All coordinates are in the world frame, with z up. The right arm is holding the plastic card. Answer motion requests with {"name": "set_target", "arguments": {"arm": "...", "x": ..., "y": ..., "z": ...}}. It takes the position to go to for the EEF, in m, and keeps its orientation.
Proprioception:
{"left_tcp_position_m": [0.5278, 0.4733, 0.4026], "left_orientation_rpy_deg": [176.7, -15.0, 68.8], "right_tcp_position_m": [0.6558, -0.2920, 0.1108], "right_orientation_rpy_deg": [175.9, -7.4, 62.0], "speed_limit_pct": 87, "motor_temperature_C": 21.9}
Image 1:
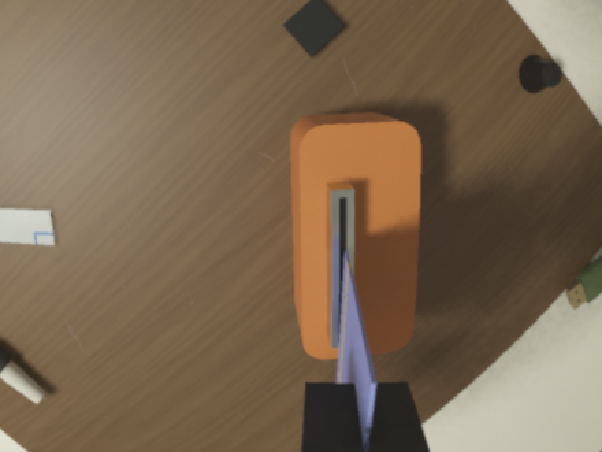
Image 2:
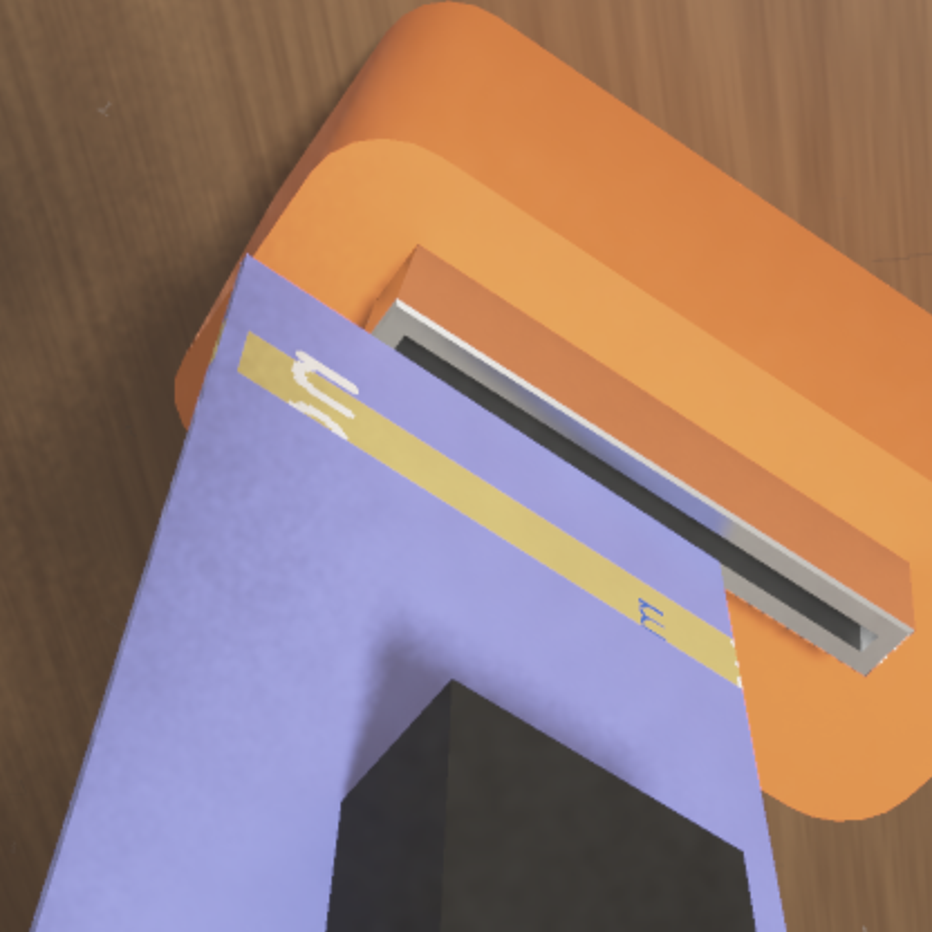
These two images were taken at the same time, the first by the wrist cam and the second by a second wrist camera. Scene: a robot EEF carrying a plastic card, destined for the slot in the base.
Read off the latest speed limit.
87%

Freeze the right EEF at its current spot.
{"name": "set_target", "arguments": {"arm": "right", "x": 0.6558, "y": -0.2920, "z": 0.1108}}

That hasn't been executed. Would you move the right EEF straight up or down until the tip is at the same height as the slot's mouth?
{"name": "set_target", "arguments": {"arm": "right", "x": 0.6558, "y": -0.2920, "z": 0.1075}}
